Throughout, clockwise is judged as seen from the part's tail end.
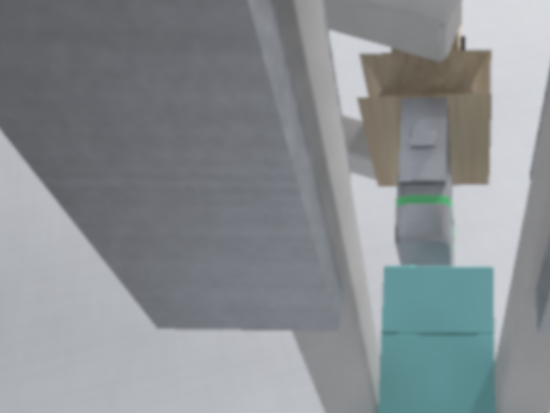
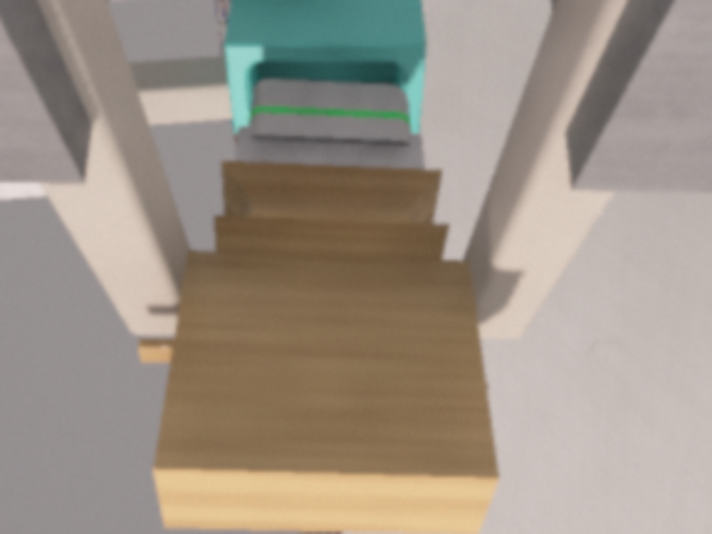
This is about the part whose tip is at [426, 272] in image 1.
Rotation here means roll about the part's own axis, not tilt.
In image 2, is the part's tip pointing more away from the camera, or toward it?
away

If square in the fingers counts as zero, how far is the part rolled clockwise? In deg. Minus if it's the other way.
2
